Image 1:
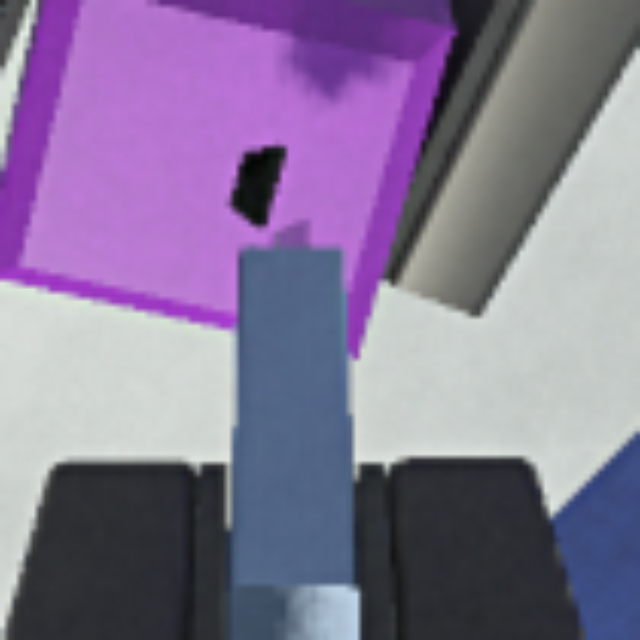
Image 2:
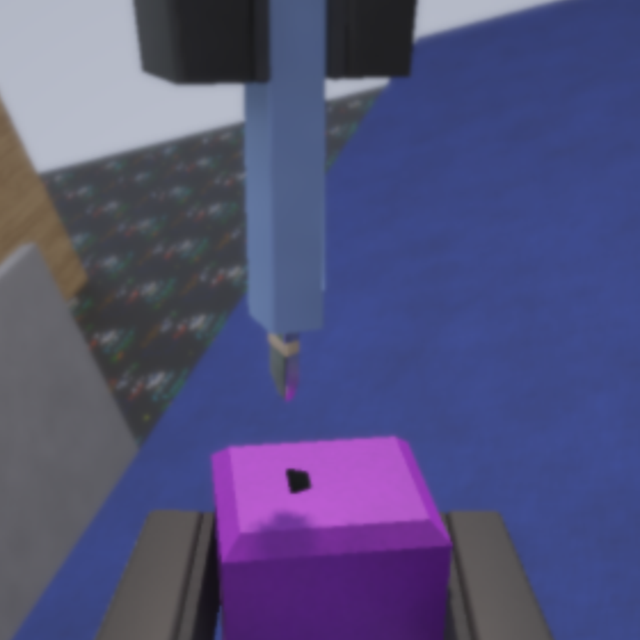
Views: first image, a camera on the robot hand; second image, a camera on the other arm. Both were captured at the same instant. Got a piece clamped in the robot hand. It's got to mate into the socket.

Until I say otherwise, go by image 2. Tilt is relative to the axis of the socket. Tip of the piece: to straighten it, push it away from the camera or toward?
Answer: Away

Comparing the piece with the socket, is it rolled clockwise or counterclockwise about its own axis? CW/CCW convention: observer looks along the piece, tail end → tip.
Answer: counterclockwise

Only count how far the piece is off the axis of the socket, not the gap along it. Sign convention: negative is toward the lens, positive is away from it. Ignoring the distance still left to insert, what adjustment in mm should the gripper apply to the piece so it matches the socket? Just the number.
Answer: 1

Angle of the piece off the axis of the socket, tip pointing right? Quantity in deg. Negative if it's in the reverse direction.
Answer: 0
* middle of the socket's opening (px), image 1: x=256, y=184
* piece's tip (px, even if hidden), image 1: x=289, y=242
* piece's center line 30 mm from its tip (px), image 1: x=292, y=545
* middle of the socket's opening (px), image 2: x=298, y=480
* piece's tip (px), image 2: x=286, y=396
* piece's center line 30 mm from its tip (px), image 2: x=283, y=74
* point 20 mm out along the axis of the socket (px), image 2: x=297, y=301
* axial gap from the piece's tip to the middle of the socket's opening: 11 mm
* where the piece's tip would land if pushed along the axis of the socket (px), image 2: x=287, y=486
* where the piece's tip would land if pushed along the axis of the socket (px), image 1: x=284, y=171

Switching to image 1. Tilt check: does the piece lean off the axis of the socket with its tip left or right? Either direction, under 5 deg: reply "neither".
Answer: neither

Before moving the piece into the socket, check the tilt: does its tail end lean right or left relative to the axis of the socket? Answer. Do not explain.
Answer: left
